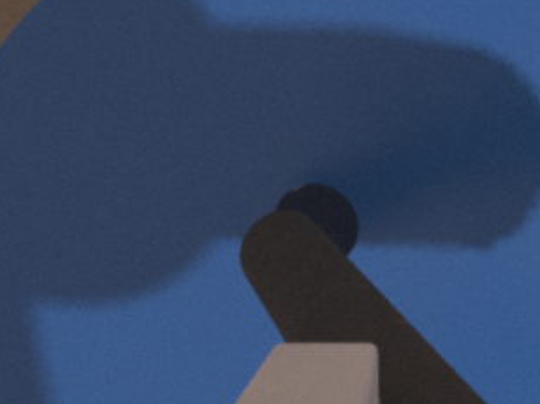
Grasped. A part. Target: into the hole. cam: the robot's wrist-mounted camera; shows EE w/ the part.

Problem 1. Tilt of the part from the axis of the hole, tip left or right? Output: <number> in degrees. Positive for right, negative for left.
-30.0
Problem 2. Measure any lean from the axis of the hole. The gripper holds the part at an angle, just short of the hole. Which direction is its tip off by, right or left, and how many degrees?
Left, 30.0 degrees
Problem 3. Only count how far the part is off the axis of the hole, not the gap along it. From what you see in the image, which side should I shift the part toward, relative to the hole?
The right
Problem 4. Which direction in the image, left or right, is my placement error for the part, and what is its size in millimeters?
Left, 2.1 mm
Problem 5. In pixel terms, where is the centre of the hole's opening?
(314, 226)
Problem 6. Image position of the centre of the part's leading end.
(281, 250)
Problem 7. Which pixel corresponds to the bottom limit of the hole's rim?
(315, 270)
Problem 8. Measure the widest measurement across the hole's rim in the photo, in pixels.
89 px
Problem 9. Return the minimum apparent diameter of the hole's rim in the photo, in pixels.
85 px
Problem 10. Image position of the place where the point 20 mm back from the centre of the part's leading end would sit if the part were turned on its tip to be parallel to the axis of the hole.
(234, 307)
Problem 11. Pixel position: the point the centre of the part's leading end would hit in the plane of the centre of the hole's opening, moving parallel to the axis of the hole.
(301, 226)
